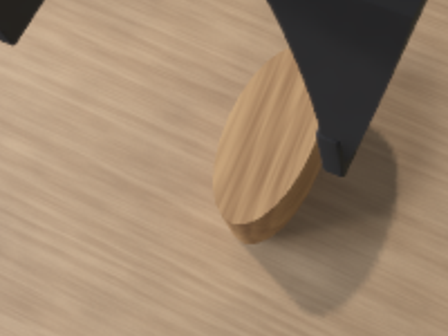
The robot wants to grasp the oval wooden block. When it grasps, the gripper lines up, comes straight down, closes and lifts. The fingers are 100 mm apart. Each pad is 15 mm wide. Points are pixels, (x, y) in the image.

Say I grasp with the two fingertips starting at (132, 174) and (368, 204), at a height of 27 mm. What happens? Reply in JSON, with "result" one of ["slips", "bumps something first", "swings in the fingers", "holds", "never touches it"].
{"result": "holds"}
